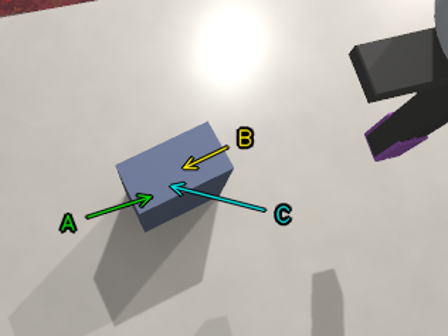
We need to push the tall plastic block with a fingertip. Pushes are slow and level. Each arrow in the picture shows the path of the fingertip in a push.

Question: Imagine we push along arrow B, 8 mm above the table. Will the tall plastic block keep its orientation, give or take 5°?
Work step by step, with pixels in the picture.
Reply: The push goes from (226, 147) to (184, 168).
In the picture, it goes mostly left.
The center of mass is at (173, 182). Projected to the push's height, it's at (172, 192).
The push's line passes above the center of mass.
Pushing left, above the center of mass, turns it counterclockwise.
Answer: No
